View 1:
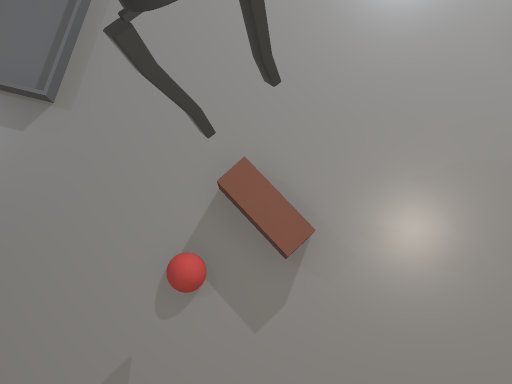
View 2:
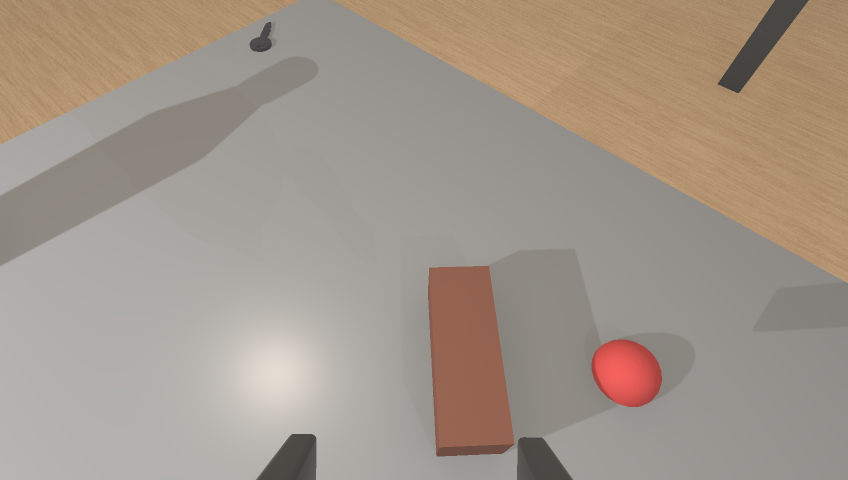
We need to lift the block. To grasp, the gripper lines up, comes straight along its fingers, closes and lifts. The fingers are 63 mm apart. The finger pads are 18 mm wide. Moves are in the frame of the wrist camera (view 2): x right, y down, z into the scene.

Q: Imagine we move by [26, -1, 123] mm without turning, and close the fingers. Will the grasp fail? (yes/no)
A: no

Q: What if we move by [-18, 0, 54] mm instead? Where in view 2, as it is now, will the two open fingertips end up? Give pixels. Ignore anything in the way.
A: [306, 398] and [450, 400]
